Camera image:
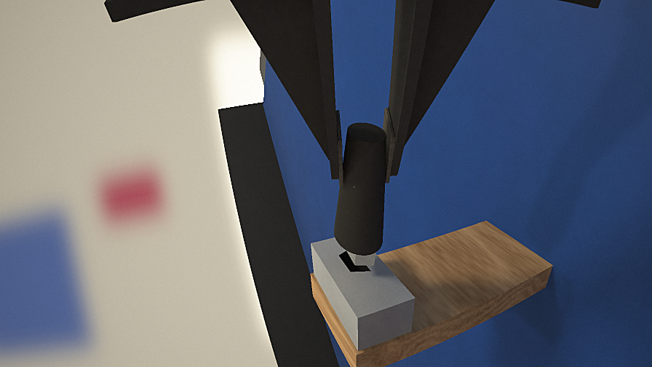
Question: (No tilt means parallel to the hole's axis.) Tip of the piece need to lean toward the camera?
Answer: Yes

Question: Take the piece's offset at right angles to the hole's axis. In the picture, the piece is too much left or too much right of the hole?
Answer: Too much right

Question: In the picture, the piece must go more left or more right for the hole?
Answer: More left

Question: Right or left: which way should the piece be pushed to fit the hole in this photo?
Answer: It should be pushed to the left.

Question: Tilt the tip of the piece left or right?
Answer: Right

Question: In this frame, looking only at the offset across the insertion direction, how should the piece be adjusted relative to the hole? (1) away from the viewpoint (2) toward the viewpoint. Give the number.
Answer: 1

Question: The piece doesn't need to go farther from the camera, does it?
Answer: Yes, it does.

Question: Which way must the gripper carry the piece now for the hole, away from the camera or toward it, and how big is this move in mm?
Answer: Away from the camera, 4.2 mm.
